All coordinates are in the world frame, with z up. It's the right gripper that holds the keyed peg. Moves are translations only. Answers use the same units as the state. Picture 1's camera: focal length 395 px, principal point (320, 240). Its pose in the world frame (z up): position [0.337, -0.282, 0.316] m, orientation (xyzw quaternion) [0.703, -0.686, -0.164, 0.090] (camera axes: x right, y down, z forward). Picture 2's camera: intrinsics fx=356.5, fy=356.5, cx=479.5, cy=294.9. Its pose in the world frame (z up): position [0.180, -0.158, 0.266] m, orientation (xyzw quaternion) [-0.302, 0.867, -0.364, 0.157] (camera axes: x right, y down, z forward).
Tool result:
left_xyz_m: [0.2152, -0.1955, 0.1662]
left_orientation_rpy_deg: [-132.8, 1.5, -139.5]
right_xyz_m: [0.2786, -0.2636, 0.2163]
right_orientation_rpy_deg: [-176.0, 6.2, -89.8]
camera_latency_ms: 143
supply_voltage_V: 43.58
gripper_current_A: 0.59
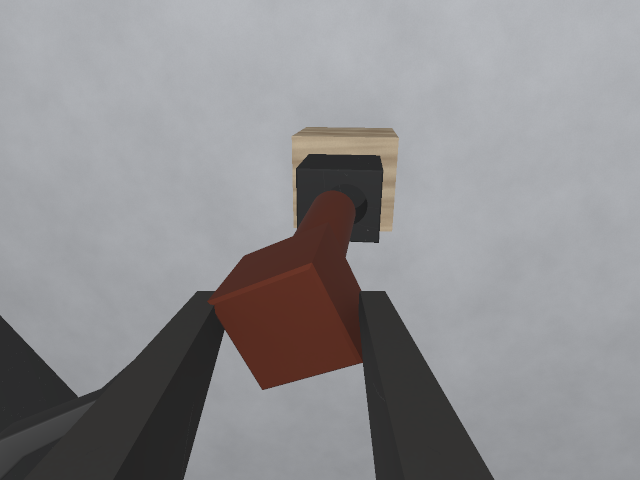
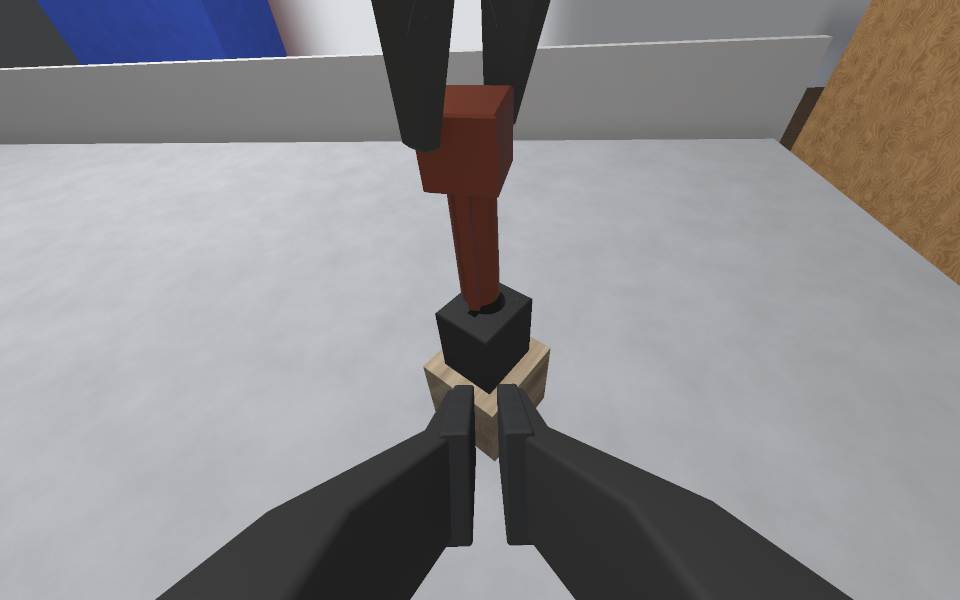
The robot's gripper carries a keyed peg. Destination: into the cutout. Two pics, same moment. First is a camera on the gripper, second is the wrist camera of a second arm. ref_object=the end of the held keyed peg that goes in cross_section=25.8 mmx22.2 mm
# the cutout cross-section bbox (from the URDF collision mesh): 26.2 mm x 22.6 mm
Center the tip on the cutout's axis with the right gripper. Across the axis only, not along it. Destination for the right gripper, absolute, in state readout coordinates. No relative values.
[0.2790, -0.2692, 0.2163]
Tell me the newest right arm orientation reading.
[-176.0, 6.2, -89.8]
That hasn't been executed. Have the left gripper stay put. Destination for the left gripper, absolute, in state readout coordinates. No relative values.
[0.2152, -0.1955, 0.1662]
